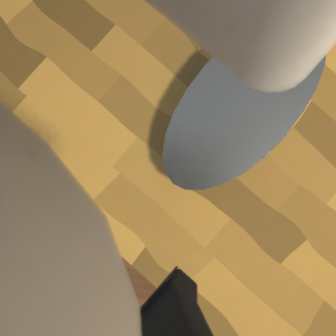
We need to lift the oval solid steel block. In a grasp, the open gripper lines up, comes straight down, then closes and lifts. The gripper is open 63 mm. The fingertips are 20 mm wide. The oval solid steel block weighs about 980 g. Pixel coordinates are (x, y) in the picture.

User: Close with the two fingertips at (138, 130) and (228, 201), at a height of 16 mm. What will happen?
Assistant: It slips out of the fingers as they lift.
